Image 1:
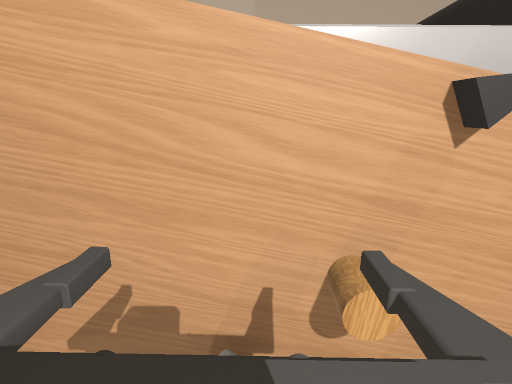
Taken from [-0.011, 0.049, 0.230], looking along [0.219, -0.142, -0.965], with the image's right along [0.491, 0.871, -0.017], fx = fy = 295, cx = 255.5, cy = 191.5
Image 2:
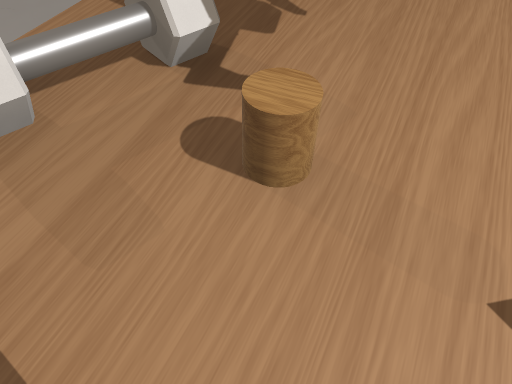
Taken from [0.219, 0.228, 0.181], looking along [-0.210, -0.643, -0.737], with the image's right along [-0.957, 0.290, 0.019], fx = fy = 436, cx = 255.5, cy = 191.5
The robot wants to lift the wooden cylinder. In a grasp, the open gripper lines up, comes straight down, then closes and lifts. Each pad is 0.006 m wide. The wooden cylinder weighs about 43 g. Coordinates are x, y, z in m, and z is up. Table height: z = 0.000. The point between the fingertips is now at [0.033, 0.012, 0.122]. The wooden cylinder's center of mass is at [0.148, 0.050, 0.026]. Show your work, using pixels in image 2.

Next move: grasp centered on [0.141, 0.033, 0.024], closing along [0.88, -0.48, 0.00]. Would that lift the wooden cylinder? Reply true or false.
Open fingertips: [199, 99] and [368, 123]
Their height above the table: 0.024 m
Way in: clear.
The fingers overlap it by 0.027 m from their tips.
They meet a corner or a slope.
That's too steep for friction to hold.
Answer: false
